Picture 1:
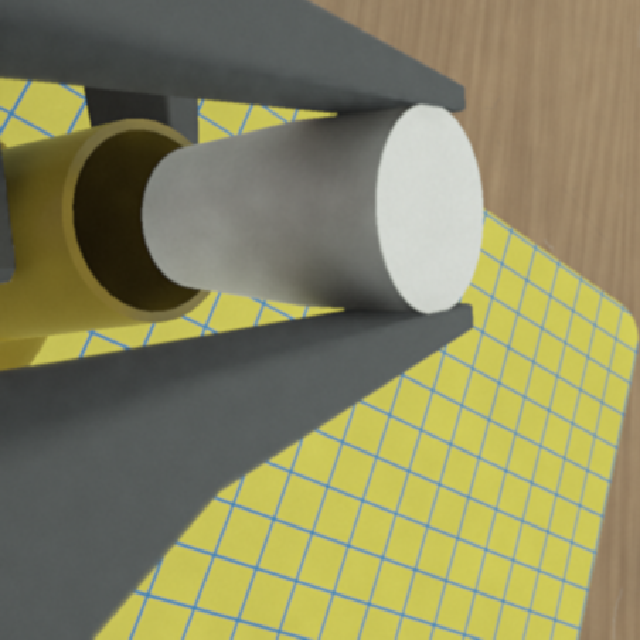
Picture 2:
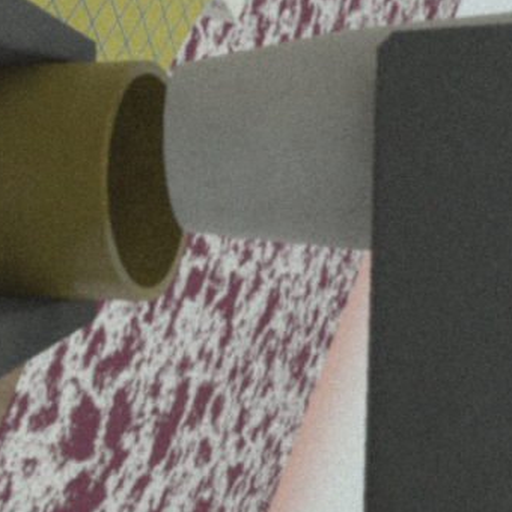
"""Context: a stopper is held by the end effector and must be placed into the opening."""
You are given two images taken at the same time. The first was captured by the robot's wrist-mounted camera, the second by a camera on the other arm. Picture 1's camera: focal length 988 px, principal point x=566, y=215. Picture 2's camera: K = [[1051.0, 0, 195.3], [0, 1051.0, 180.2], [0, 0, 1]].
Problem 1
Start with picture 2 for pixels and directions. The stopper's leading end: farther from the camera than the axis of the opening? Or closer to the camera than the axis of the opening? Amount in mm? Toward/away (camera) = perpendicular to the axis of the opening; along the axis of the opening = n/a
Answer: 0.3 mm farther
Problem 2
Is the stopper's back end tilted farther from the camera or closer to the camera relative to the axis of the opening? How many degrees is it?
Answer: 6° farther
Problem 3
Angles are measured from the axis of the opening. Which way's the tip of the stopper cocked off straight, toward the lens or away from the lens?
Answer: Toward
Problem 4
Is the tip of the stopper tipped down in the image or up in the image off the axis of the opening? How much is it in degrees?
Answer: 2° down
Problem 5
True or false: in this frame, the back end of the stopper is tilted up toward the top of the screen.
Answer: True
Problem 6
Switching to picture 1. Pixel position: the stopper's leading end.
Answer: x=197, y=217
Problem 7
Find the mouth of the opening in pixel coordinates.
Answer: x=152, y=220
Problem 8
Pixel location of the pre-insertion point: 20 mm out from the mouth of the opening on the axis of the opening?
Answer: x=271, y=199
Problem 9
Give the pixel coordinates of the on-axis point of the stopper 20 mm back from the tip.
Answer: x=322, y=212
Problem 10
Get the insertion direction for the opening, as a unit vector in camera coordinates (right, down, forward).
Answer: [-0.90, 0.13, 0.41]
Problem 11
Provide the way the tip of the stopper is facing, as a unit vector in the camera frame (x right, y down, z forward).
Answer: [-0.92, 0.03, 0.38]
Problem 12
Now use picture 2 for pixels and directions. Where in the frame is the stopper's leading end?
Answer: x=186, y=147
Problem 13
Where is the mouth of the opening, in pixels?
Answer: x=151, y=180
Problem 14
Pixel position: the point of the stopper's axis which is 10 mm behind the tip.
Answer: x=275, y=143
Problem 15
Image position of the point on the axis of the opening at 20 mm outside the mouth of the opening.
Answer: x=327, y=180
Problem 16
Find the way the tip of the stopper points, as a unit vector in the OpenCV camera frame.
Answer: [-0.97, 0.04, 0.23]
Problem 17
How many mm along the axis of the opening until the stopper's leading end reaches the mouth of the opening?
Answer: 4.1 mm
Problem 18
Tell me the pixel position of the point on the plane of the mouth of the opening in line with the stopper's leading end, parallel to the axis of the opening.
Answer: x=152, y=148
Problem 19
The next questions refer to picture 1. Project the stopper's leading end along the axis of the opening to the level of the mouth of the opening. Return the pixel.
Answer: x=174, y=221
